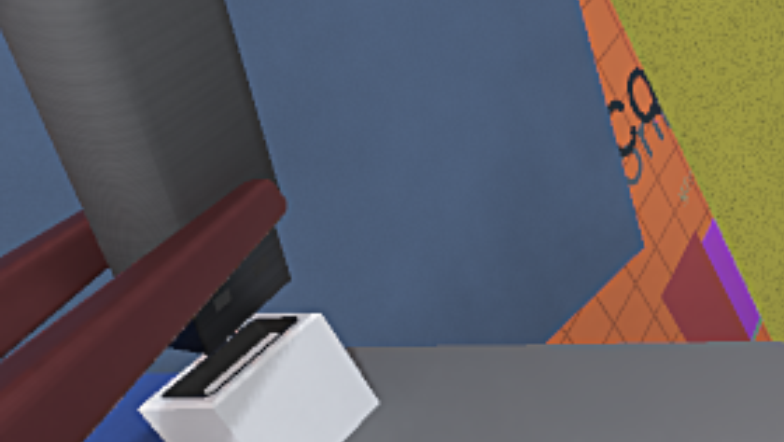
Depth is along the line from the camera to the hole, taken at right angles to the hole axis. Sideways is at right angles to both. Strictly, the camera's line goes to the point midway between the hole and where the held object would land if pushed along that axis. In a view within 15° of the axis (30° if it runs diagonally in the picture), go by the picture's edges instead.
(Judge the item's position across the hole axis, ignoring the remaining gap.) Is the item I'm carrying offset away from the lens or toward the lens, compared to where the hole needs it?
It's offset toward the lens.
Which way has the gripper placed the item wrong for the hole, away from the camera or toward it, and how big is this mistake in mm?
Toward the camera, 3.4 mm.
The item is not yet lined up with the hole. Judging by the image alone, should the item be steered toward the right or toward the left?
Toward the left
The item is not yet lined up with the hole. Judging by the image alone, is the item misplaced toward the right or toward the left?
Toward the right
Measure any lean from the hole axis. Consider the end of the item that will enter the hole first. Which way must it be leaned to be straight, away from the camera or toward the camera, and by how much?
Toward the camera, 18°
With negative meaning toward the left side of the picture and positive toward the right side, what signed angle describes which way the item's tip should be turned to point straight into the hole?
+8°
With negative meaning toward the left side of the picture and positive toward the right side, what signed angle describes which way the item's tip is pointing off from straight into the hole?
-8°
